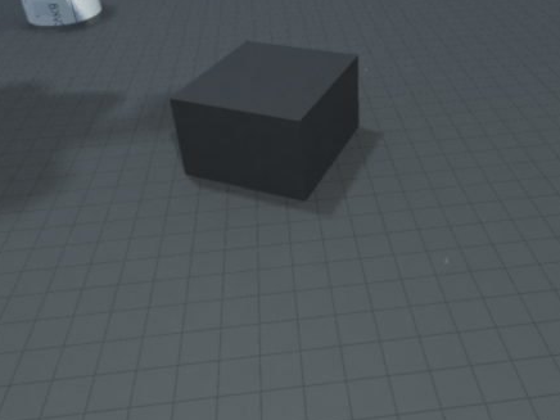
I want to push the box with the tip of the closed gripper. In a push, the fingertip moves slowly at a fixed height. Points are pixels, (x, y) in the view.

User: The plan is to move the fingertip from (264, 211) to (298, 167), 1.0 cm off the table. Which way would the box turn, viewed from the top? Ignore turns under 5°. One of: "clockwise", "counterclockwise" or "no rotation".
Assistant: counterclockwise
